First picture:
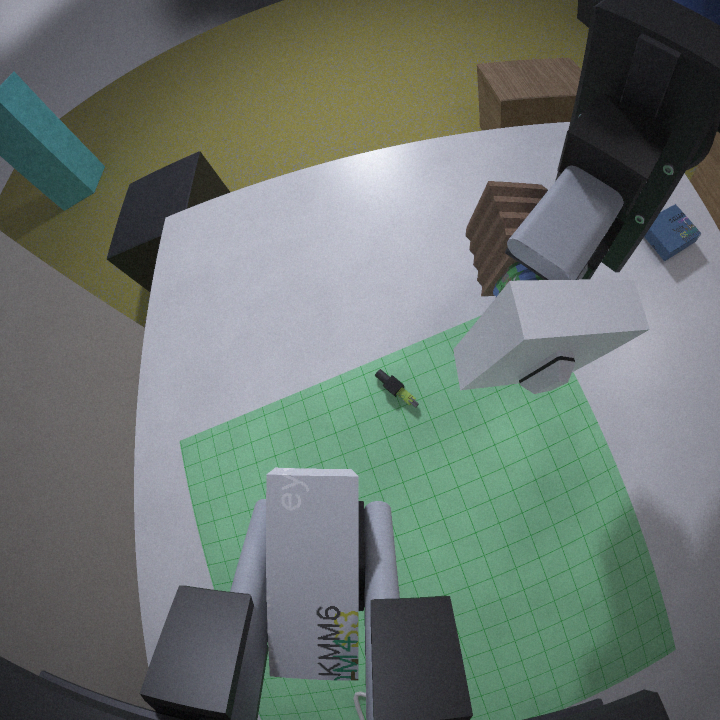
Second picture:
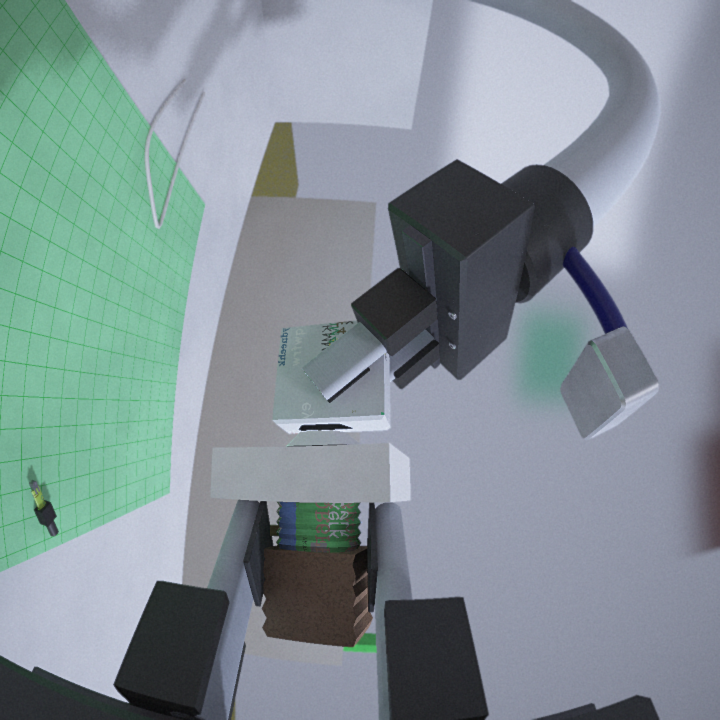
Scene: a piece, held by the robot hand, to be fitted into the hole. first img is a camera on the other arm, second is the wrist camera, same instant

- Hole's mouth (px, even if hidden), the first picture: [327, 470]
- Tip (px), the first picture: [552, 387]
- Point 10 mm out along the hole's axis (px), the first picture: [327, 440]
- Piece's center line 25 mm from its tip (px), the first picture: [535, 313]
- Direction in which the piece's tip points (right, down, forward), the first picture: [0.10, 0.95, -0.29]
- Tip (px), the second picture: [319, 432]
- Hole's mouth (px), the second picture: [323, 427]
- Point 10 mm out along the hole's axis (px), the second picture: [322, 445]
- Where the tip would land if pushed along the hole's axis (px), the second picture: [322, 370]
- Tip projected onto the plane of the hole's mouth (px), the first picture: [558, 460]
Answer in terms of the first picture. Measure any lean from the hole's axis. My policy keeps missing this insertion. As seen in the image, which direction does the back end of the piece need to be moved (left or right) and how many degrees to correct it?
Right, 6 degrees
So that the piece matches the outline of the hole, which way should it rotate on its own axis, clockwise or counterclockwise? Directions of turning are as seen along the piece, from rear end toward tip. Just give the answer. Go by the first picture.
Clockwise
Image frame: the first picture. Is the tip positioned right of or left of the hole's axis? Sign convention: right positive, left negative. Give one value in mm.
73.0
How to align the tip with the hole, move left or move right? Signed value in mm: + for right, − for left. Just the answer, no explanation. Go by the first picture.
-73.0
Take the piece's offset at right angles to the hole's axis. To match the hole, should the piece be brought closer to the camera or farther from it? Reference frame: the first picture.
Farther
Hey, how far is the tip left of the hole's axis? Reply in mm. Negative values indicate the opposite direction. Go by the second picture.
1.5
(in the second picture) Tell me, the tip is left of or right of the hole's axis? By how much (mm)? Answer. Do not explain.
1.5 mm left
